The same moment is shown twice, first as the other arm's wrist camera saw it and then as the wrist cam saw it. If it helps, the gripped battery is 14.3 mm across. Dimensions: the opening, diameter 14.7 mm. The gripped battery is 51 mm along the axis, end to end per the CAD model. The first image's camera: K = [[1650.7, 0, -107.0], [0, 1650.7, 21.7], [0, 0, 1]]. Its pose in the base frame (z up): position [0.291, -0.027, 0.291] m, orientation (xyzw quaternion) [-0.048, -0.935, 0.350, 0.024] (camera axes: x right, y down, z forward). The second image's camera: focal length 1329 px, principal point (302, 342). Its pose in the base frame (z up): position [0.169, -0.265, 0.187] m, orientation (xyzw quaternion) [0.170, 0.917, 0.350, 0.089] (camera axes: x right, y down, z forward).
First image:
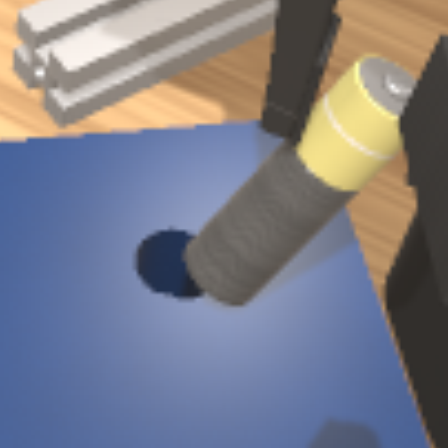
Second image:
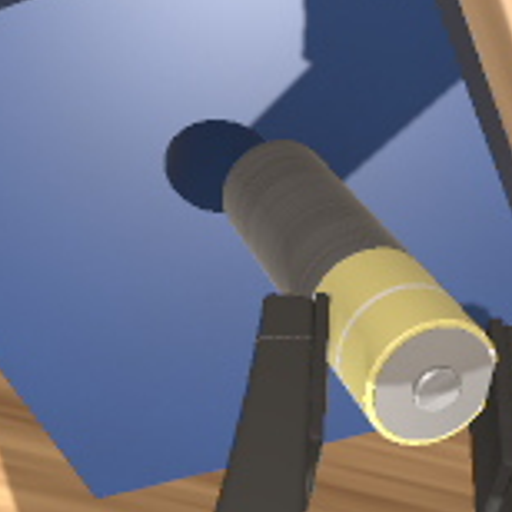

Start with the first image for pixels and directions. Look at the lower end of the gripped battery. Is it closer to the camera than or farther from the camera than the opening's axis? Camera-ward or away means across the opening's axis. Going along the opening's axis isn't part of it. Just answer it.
Closer
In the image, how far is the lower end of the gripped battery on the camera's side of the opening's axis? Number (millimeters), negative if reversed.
1.0
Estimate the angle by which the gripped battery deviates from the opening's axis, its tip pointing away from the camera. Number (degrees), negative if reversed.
-14
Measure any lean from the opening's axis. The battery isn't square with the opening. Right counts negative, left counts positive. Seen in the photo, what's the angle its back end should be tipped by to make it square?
21°
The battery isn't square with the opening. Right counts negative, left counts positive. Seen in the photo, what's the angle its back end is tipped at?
-21°
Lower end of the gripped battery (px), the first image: (218, 272)
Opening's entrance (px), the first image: (176, 264)
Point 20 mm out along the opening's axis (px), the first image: (193, 198)
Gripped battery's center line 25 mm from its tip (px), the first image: (301, 185)
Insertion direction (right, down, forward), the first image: [-0.01, 0.66, 0.75]
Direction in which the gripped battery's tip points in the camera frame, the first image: [-0.42, 0.66, 0.62]
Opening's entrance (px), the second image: (220, 167)
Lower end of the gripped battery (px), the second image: (274, 191)
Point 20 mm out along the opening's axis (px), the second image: (205, 264)
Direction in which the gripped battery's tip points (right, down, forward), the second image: [-0.33, -0.47, 0.82]
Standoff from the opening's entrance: 2.9 mm
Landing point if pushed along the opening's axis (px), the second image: (275, 178)
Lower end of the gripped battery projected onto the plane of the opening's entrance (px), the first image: (216, 280)
